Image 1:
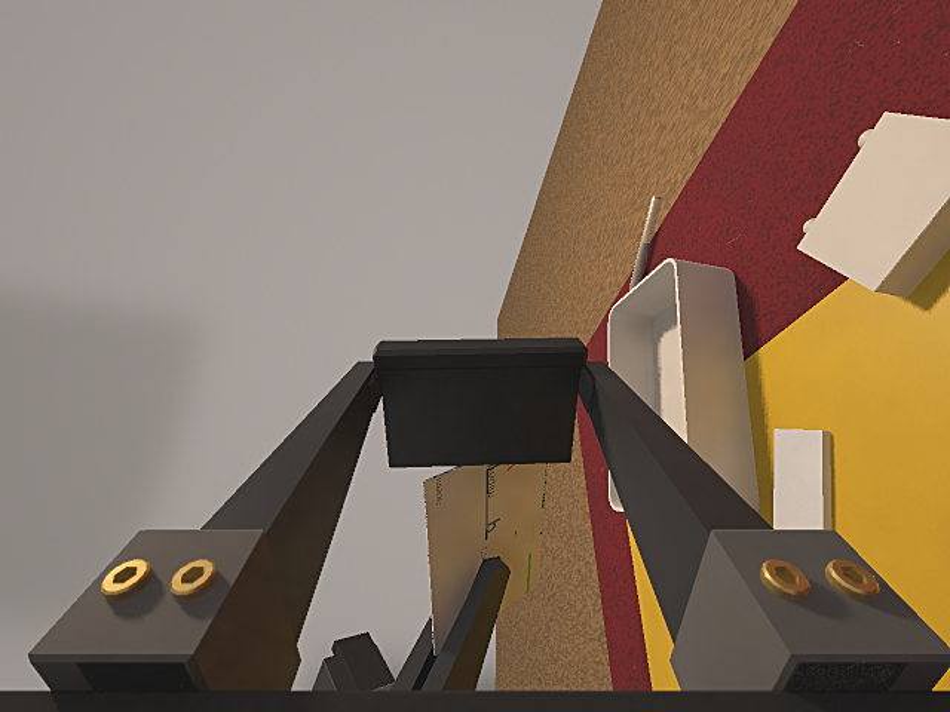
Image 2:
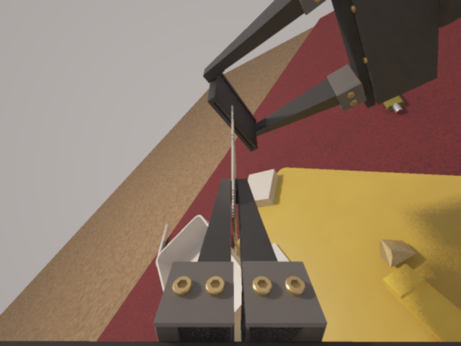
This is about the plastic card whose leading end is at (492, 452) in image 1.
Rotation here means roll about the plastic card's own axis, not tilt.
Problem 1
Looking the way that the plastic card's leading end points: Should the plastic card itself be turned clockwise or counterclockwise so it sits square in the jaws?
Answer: Clockwise
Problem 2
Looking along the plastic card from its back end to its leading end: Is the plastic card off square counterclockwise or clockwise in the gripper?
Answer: Counterclockwise
